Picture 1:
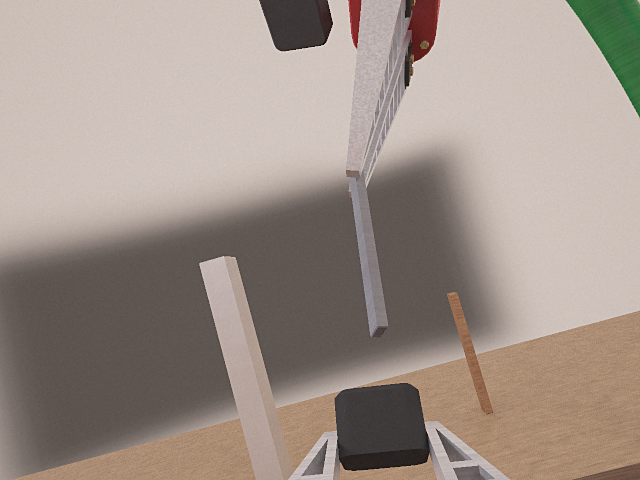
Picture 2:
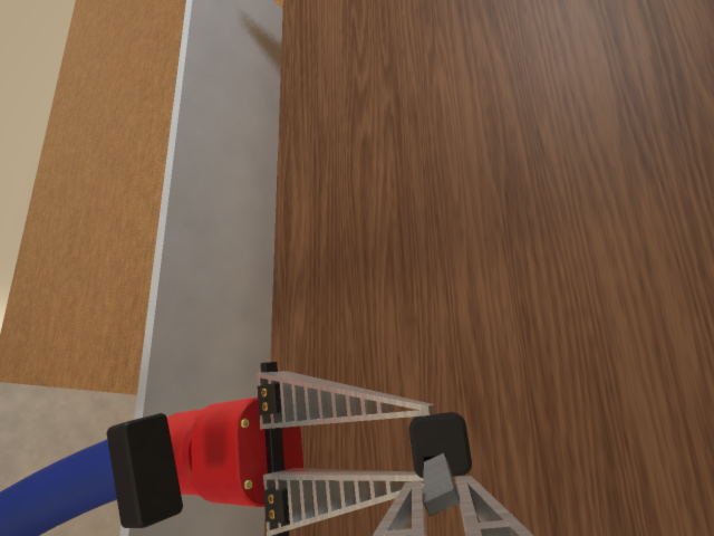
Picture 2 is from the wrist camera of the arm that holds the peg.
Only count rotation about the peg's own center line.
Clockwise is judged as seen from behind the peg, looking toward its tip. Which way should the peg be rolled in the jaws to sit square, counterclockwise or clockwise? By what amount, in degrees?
Clockwise, 18°

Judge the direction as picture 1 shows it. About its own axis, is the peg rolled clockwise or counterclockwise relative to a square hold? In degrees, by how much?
Clockwise, 18°
